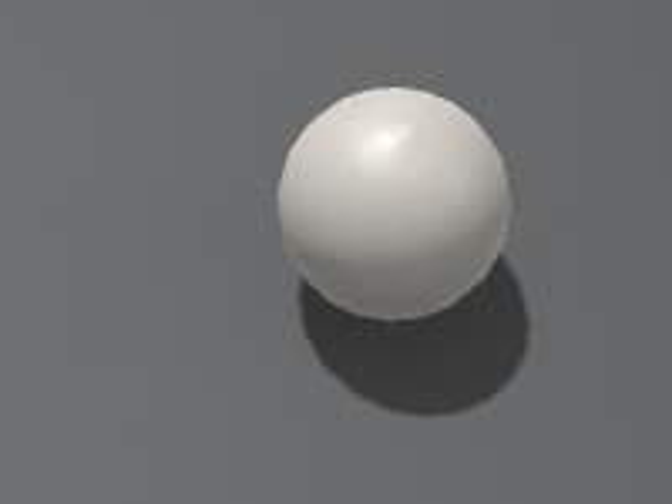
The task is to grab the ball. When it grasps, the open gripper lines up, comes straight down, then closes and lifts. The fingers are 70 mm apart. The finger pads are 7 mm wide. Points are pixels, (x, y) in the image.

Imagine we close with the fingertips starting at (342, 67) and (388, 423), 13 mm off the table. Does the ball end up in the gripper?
Yes
